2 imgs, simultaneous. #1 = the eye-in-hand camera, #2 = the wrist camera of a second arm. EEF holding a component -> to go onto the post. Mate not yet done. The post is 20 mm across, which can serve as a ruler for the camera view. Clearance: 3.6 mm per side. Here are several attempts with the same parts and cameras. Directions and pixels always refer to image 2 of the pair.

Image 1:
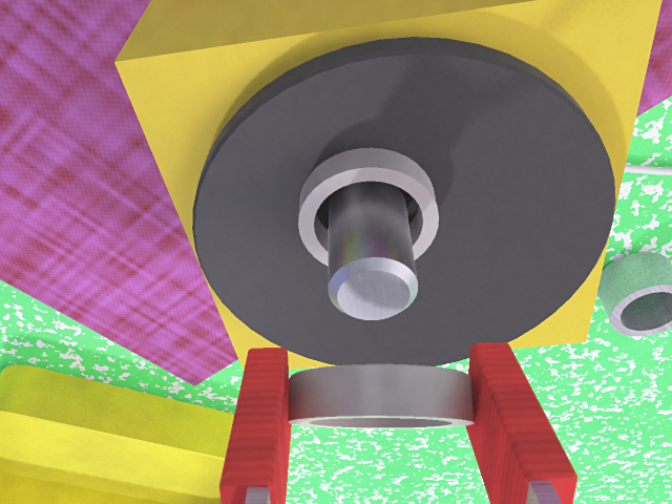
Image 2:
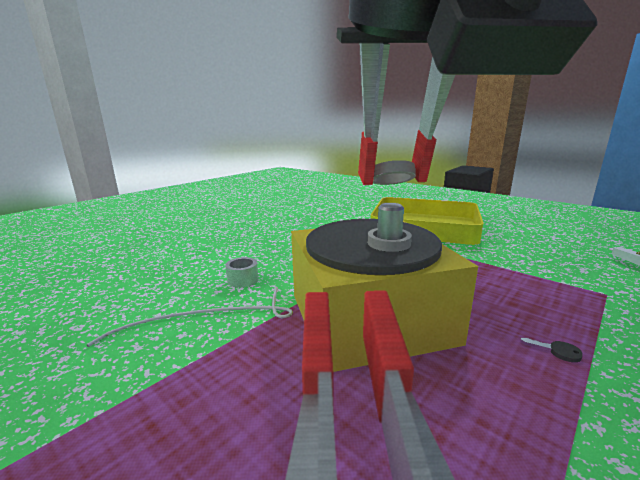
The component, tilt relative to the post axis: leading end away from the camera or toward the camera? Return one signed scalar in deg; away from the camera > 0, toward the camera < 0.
-26

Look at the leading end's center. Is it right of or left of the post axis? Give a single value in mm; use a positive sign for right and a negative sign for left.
0
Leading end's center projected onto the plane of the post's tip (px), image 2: [390, 205]
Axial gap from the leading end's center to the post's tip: 21 mm

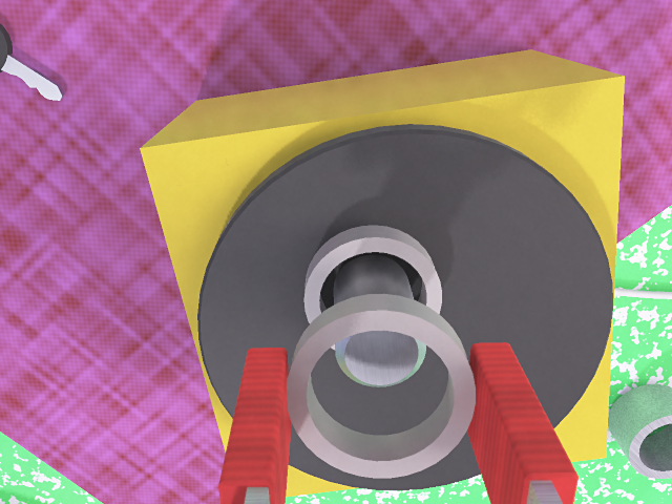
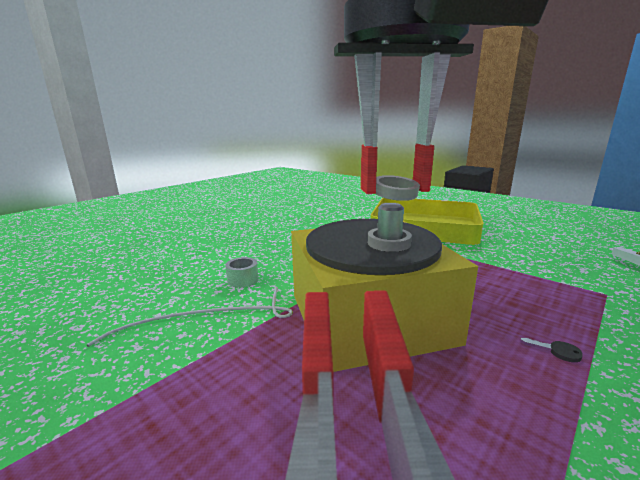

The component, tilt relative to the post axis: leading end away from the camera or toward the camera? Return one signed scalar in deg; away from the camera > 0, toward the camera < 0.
5

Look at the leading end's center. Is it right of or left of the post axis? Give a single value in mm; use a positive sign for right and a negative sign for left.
2
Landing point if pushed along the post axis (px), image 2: [393, 205]
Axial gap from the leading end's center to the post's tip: 11 mm

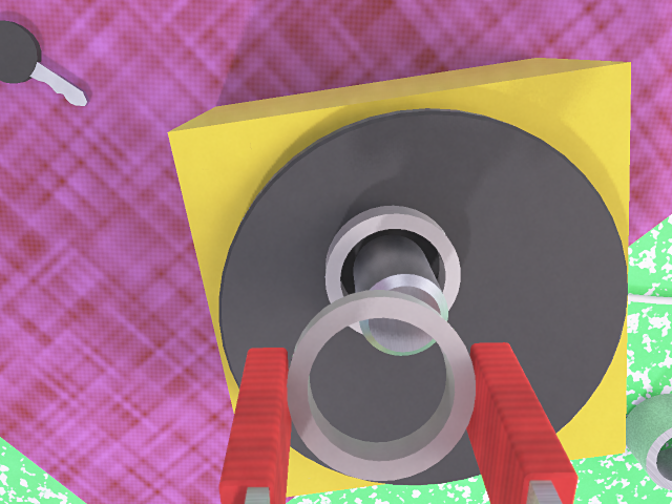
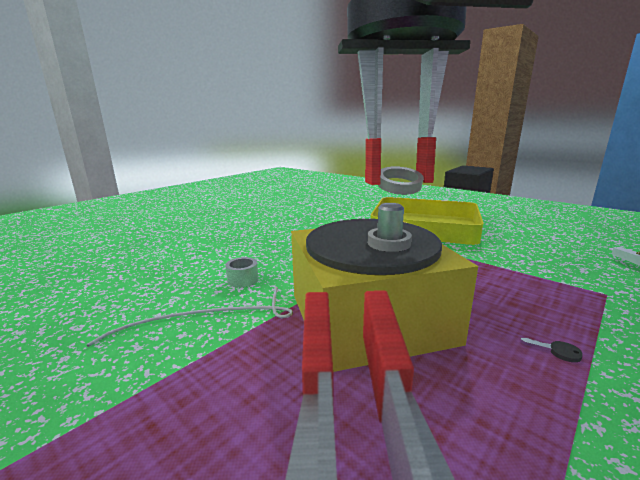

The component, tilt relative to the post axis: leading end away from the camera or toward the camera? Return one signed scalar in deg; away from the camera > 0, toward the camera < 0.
12

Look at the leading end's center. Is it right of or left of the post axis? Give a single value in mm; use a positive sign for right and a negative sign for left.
5
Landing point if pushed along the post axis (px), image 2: [397, 203]
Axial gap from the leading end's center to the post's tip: 15 mm

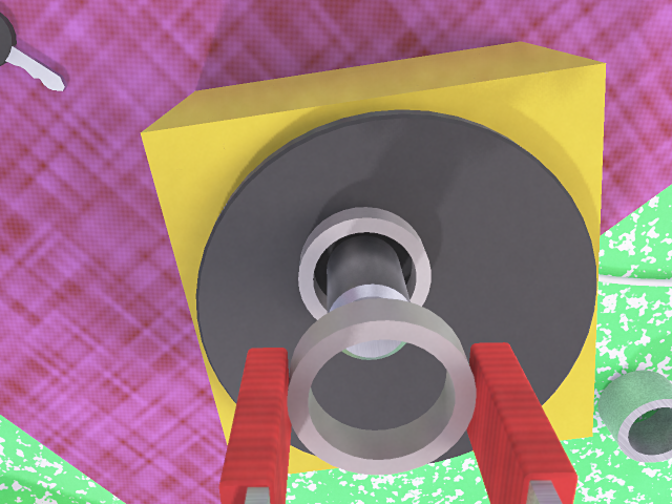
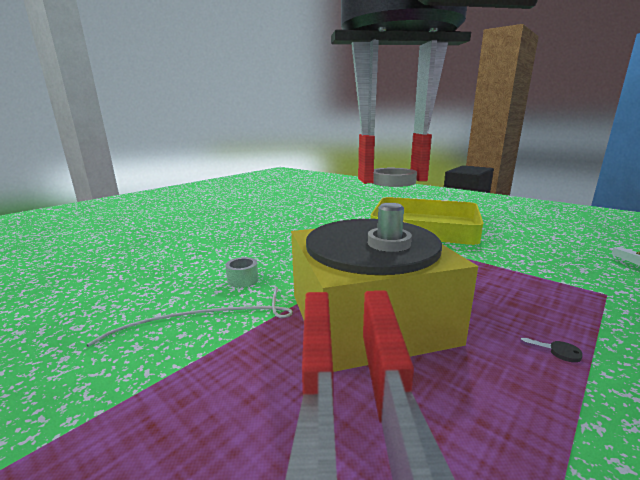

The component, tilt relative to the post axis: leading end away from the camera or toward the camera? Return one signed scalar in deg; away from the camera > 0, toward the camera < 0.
0

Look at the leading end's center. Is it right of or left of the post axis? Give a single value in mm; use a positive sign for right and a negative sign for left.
0
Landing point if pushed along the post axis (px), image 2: [391, 205]
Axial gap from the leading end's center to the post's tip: 18 mm

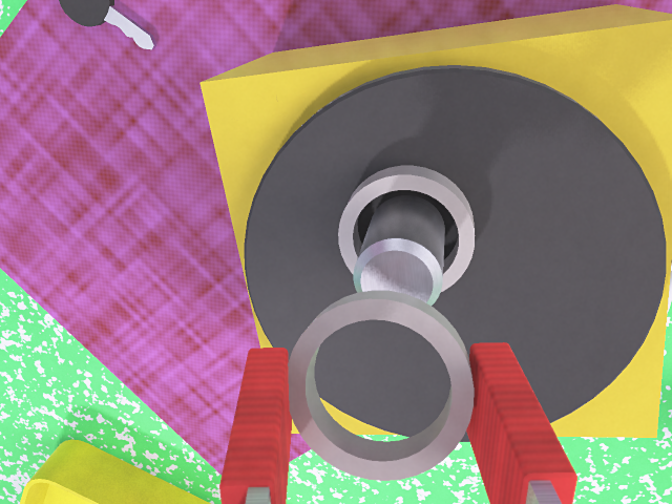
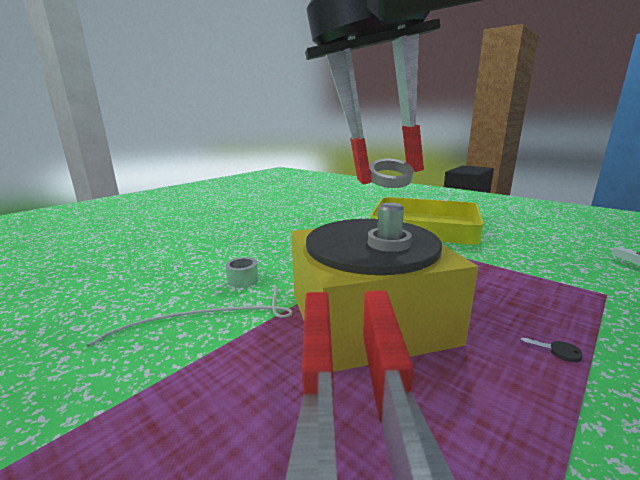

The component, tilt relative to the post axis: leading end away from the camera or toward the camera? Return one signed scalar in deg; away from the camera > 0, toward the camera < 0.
16

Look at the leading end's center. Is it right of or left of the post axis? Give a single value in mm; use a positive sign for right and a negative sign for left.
-3
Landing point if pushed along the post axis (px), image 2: [388, 202]
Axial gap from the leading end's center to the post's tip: 20 mm

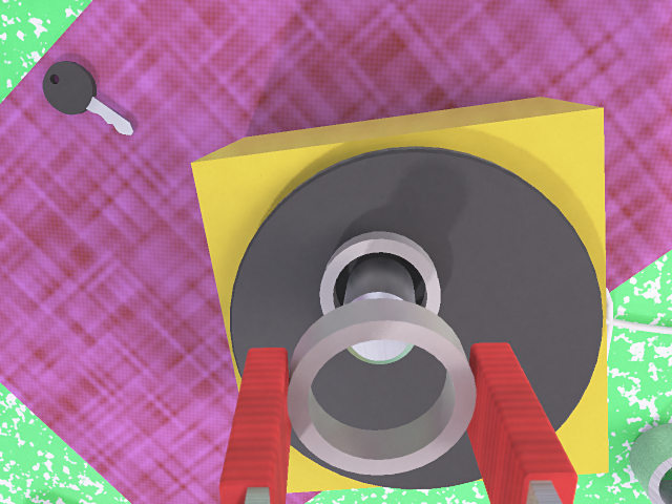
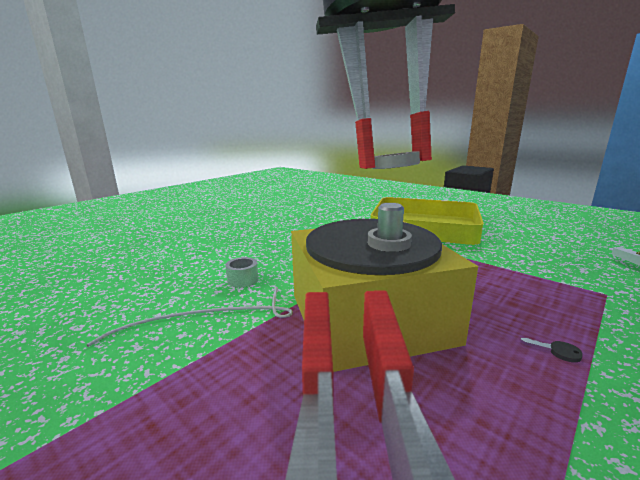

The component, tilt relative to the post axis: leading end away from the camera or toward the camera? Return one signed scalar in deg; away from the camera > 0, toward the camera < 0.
-5

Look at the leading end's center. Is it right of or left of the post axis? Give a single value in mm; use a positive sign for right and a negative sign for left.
1
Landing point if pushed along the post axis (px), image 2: [393, 207]
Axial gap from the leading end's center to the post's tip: 32 mm
